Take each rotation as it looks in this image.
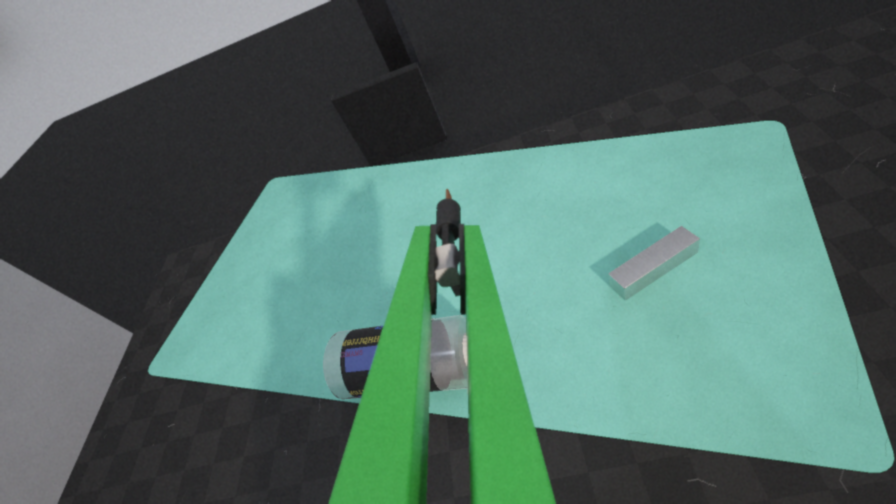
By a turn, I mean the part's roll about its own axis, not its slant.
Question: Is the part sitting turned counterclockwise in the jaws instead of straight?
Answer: Yes
